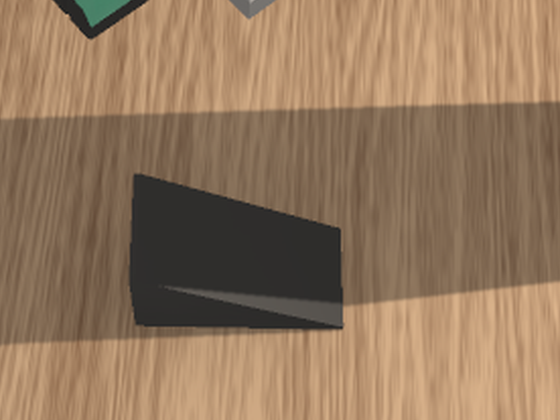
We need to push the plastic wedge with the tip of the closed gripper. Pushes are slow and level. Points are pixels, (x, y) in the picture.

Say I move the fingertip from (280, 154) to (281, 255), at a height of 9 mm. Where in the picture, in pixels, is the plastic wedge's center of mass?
(210, 261)

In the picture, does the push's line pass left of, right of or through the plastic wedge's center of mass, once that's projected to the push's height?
Right of it

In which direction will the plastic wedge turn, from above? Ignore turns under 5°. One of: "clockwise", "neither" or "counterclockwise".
clockwise
